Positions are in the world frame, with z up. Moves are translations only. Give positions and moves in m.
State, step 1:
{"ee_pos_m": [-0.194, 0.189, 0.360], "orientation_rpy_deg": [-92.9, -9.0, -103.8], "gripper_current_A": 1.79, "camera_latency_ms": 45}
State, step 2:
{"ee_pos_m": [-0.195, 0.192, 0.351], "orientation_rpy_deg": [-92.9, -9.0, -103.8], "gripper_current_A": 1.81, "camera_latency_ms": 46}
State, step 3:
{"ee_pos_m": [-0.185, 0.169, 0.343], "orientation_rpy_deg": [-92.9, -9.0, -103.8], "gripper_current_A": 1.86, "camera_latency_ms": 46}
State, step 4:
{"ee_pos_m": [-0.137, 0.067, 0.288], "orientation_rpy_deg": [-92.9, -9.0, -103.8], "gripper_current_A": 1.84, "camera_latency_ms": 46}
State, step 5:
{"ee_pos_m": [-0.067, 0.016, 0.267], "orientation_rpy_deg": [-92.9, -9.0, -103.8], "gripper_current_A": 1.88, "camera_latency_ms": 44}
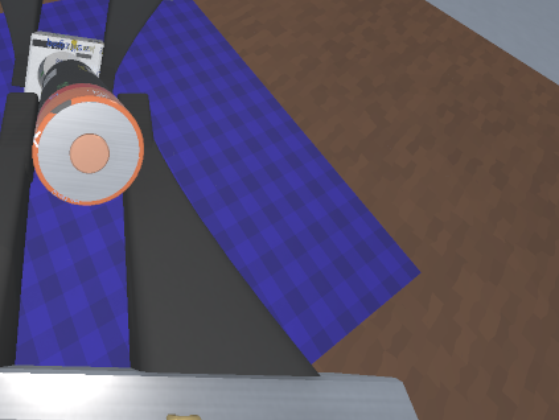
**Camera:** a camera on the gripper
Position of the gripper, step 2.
[-0.195, 0.192, 0.351]
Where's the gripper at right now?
[-0.067, 0.016, 0.267]
